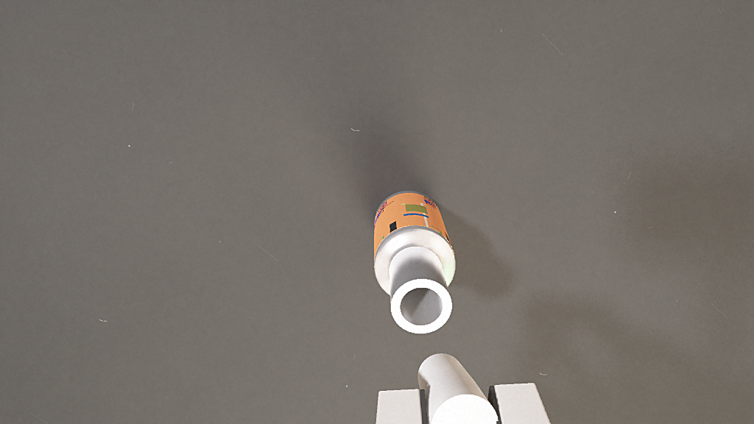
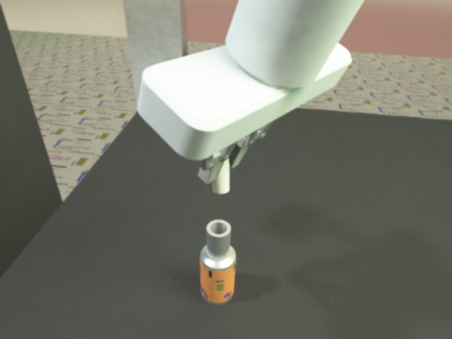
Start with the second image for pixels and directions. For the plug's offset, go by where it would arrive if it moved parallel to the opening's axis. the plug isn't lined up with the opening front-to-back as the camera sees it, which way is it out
back, away from the camera

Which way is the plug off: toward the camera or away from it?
Away from the camera, 2 mm.

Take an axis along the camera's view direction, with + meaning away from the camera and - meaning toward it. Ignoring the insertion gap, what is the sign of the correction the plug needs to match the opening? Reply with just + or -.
-

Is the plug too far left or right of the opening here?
right

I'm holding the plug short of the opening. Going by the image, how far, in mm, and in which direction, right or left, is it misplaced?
1 mm, right

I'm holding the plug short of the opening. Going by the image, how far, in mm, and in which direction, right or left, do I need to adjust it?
1 mm, left

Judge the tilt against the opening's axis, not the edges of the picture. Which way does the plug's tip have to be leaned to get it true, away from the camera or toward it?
Away

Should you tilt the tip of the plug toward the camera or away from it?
away

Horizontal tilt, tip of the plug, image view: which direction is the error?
Right

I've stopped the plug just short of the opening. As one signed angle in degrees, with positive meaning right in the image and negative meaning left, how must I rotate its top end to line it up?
5°

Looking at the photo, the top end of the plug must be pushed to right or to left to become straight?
right
